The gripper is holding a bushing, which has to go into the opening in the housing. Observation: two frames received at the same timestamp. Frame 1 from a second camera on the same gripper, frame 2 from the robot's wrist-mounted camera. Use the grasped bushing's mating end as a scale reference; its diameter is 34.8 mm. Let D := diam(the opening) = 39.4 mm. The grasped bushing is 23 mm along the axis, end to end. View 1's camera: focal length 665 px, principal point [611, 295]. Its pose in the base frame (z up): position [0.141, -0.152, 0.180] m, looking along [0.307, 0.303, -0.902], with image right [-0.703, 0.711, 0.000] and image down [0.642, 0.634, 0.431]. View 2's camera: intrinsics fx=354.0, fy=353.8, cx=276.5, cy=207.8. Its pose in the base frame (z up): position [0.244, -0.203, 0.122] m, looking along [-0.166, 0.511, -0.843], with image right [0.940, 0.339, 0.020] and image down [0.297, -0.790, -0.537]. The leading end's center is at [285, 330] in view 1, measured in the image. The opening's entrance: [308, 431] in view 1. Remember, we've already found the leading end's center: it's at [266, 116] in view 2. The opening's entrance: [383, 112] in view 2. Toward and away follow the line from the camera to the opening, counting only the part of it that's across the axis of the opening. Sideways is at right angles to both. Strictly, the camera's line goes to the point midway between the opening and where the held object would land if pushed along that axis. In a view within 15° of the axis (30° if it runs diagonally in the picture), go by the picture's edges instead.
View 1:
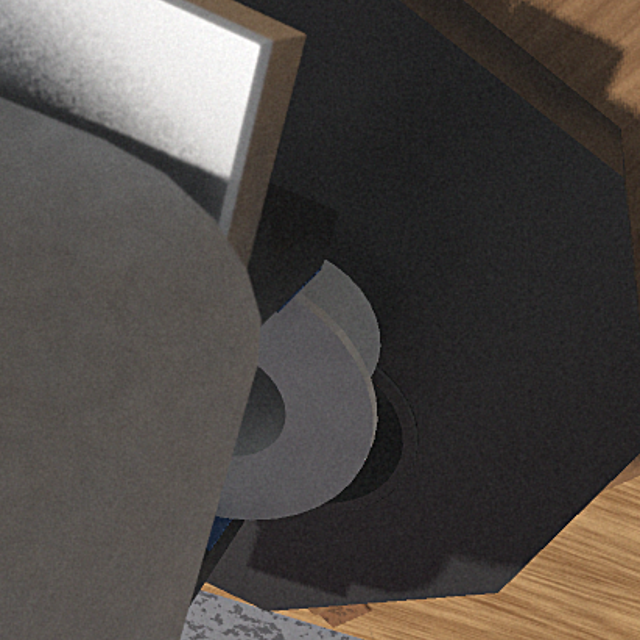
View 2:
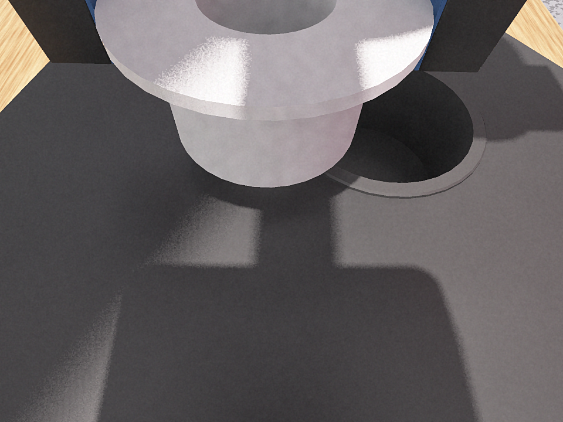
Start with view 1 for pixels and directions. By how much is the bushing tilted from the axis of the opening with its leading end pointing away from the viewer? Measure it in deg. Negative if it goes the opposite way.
0
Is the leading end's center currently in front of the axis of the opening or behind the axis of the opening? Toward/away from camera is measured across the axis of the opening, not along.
in front
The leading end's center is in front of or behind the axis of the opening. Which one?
in front
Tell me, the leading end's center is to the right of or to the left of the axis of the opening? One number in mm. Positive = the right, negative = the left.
-15.0
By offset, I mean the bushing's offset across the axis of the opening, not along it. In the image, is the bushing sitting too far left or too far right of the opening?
Left
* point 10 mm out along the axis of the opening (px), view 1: [287, 462]
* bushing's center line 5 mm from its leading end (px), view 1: [272, 344]
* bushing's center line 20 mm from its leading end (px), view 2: [266, 15]
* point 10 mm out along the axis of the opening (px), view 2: [397, 75]
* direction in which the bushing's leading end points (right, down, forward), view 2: [-0.02, 0.54, 0.84]
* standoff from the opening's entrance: 6.1 mm
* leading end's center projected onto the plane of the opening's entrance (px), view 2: [267, 138]
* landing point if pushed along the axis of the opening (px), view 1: [299, 315]
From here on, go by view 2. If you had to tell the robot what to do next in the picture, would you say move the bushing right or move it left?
I'd say move it right.
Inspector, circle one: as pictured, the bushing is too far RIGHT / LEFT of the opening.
Left
